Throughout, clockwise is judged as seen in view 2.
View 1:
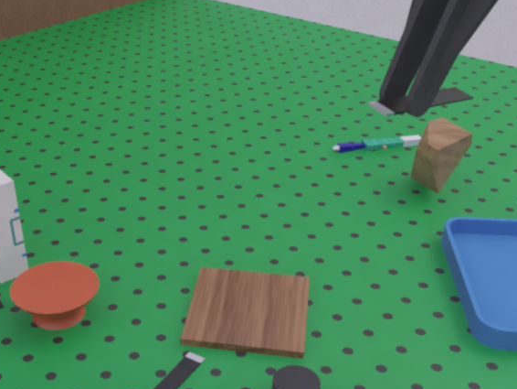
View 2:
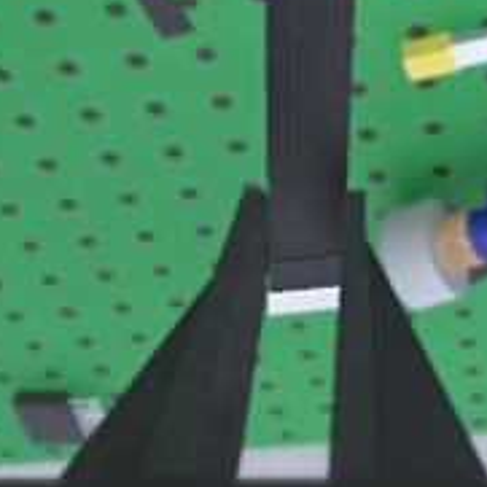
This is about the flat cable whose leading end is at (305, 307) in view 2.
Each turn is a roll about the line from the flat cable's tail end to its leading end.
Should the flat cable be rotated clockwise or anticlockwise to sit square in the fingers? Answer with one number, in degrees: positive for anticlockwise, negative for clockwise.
-9

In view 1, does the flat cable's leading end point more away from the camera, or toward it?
Toward
